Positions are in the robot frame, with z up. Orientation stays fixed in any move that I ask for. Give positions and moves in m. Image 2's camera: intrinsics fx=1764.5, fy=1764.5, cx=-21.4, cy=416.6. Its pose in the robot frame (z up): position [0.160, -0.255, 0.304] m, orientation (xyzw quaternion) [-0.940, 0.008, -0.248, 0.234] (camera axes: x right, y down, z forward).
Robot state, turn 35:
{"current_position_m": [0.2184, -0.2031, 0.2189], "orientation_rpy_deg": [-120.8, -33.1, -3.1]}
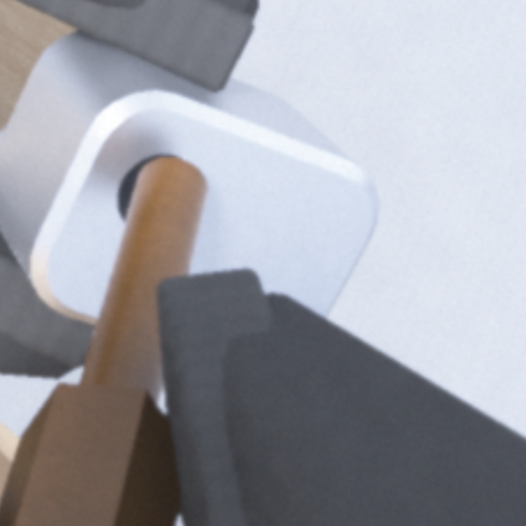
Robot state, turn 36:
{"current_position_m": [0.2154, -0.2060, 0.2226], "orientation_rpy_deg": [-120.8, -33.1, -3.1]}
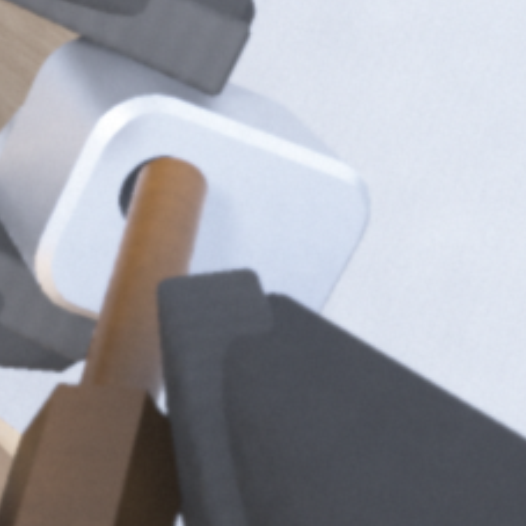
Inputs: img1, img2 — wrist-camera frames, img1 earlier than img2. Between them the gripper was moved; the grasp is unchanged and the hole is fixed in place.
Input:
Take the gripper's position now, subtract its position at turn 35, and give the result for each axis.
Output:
[-0.0030, -0.0029, 0.0037]

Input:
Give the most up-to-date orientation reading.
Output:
[-120.8, -33.1, -3.1]
